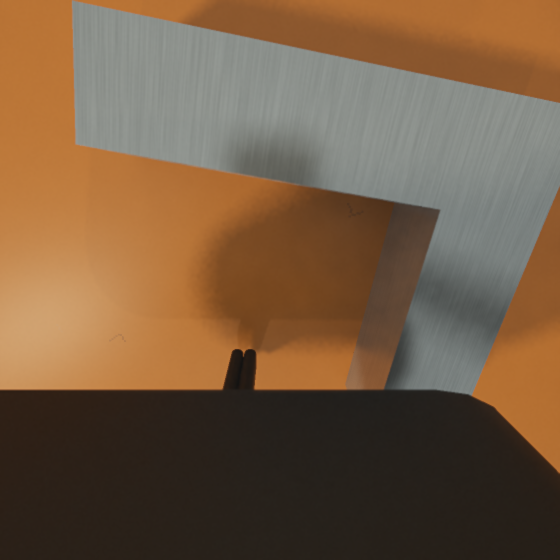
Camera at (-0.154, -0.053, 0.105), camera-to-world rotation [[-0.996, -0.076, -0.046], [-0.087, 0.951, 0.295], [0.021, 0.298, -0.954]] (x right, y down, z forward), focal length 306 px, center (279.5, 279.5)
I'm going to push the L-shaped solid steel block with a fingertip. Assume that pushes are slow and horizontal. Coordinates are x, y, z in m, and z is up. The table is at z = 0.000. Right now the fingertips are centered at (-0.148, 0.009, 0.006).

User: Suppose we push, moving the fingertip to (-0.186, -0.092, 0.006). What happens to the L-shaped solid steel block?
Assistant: It slides, and turns clockwise by about 25° (seen from above).

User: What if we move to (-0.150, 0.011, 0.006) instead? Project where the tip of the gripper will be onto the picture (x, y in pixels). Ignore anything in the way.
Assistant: (248, 365)

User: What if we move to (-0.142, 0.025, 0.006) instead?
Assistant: (225, 395)
